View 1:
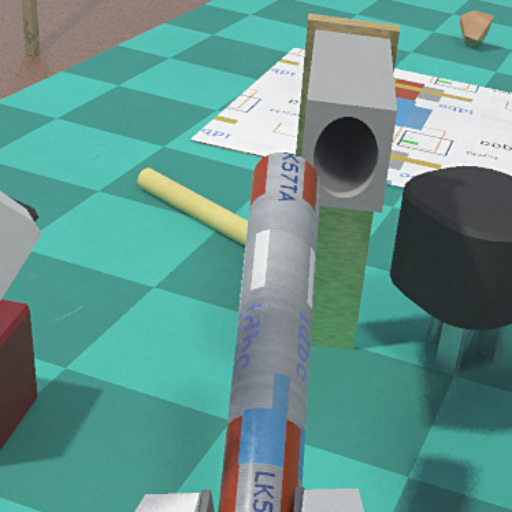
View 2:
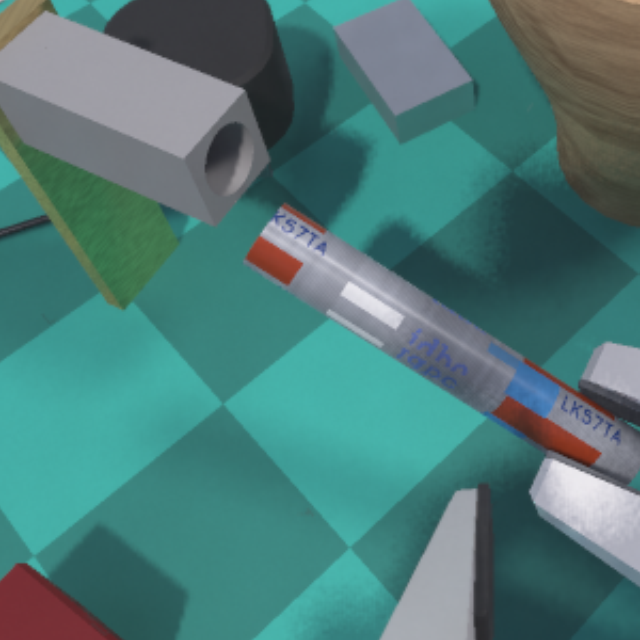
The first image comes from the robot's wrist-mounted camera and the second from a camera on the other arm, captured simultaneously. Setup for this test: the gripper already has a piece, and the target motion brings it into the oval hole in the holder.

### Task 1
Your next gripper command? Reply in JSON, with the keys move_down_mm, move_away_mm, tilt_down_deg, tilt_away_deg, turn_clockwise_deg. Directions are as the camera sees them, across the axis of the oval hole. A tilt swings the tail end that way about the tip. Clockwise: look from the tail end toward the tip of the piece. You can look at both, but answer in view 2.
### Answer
{"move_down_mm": -7.9, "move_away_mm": 4.1, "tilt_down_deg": -10, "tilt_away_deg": -25, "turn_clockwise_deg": 9}
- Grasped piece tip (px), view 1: [286, 182]
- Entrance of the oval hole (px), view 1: [345, 158]
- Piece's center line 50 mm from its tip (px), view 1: [260, 497]
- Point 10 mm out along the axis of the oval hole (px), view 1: [345, 184]
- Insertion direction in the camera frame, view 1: [-0.01, -0.58, 0.81]
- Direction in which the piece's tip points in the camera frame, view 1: [0.02, -0.88, 0.47]
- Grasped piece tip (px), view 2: [264, 233]
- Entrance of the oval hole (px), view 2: [230, 159]
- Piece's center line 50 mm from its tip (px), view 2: [548, 414]
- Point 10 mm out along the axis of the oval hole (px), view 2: [285, 182]
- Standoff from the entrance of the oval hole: 12.7 mm
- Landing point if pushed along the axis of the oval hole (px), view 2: [192, 202]
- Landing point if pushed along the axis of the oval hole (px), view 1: [291, 149]
